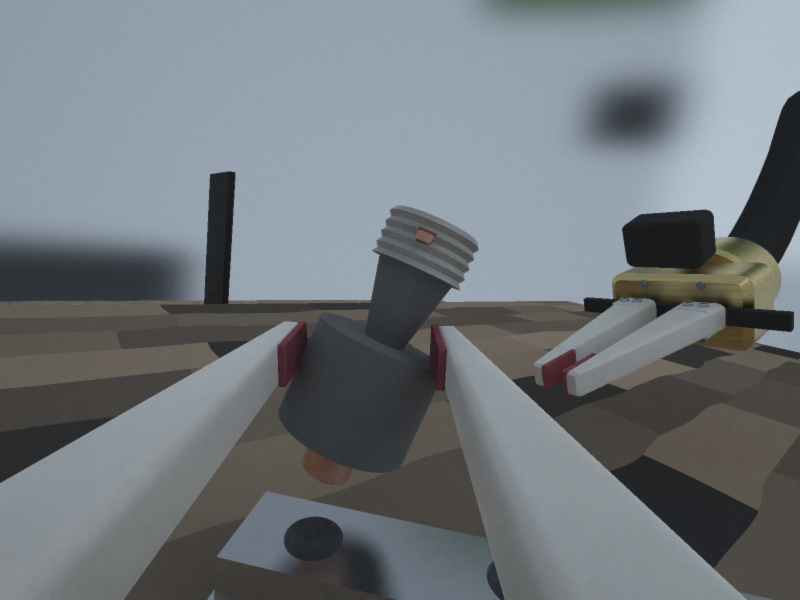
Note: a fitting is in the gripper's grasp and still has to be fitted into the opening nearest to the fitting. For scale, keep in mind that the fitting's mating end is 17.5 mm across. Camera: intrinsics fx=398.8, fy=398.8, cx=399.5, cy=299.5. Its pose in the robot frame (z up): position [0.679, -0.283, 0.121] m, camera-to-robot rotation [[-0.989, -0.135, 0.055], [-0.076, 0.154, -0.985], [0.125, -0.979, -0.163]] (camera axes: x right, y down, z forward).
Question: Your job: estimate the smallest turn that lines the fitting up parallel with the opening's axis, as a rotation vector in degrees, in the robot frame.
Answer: [-8, 17, 0]
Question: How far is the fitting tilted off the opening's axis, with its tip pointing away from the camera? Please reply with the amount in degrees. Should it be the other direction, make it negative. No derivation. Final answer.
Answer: -5
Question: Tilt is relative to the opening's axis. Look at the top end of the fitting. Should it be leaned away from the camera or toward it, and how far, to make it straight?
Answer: Toward the camera, 5 degrees
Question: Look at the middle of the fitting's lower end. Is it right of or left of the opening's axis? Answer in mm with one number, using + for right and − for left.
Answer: +1.5
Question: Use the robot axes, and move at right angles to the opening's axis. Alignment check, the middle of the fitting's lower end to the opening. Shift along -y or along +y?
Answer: +y
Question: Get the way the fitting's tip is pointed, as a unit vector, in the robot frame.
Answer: [0.29, 0.14, -0.95]
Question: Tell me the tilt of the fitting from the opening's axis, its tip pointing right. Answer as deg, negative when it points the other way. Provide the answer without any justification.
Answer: -18
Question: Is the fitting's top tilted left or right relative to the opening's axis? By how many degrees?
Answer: right, 18°
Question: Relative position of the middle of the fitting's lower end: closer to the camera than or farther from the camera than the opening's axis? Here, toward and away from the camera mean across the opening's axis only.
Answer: farther
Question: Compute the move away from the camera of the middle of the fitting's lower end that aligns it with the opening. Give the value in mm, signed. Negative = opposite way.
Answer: -10.6
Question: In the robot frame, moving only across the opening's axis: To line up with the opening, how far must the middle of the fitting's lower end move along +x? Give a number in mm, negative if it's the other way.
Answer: -0.7
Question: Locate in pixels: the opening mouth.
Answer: (313, 537)
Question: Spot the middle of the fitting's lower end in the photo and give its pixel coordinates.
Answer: (325, 469)
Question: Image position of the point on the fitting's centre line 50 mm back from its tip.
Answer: (385, 338)
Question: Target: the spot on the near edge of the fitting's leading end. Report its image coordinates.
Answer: (324, 483)
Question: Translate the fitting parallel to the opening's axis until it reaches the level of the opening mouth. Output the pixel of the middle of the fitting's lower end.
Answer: (320, 514)
